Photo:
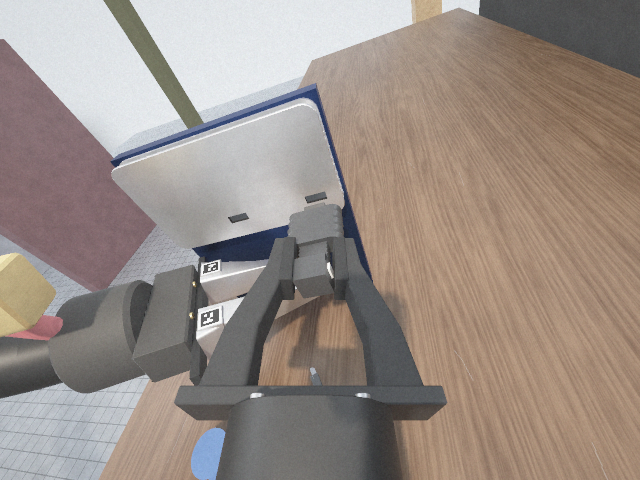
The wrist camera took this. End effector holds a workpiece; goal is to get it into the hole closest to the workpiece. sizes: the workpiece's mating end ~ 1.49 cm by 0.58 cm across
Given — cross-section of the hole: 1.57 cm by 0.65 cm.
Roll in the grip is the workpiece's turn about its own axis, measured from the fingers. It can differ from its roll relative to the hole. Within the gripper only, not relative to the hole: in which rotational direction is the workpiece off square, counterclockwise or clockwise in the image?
Counterclockwise
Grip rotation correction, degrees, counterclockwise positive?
-18°
